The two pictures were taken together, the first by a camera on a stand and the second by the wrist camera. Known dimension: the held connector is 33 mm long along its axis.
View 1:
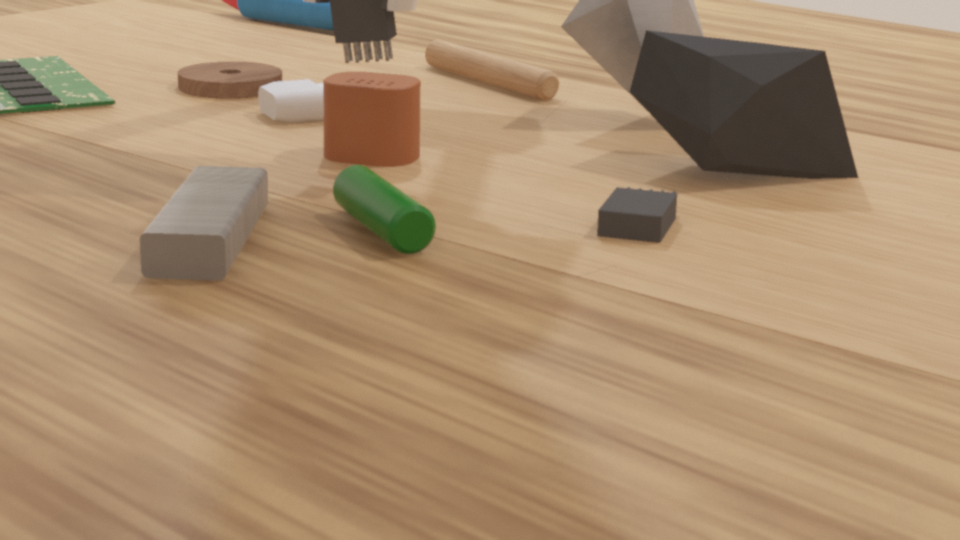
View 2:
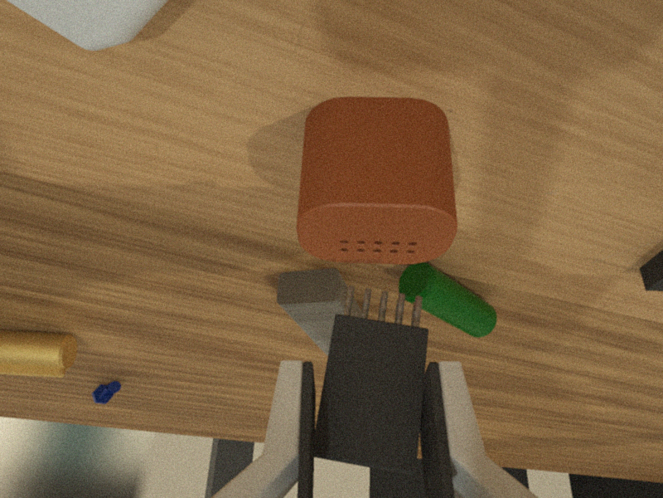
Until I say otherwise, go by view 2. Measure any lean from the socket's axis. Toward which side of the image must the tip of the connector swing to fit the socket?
Left
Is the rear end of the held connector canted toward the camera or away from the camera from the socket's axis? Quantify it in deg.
away, 1°
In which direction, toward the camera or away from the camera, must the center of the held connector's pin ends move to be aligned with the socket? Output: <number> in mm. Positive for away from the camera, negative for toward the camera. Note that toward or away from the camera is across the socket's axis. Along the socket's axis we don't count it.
-6
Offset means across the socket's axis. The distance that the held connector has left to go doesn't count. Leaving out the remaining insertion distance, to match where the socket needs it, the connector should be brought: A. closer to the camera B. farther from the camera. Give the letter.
A
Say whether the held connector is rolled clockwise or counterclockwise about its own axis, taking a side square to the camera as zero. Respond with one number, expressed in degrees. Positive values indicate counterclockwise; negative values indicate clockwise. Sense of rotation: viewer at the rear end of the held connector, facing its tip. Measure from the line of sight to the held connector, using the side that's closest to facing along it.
-2
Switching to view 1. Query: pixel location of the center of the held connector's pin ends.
(369, 60)
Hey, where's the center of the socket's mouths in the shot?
(369, 82)
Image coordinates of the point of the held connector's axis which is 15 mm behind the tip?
(363, 15)
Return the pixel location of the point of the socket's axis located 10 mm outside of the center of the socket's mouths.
(369, 52)
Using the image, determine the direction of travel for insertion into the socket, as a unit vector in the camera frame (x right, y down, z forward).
[-0.02, 0.95, 0.32]
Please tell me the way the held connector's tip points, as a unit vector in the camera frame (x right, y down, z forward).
[0.11, 0.94, 0.31]
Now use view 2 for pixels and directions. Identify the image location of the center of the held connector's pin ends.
(384, 294)
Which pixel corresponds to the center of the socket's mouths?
(377, 247)
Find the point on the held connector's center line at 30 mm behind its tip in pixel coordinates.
(364, 446)
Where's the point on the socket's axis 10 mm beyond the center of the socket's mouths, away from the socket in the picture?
(377, 292)
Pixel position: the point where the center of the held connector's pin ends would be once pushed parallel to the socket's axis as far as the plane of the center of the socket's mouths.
(384, 259)
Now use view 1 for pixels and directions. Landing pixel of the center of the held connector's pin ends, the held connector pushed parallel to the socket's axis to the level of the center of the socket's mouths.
(369, 85)
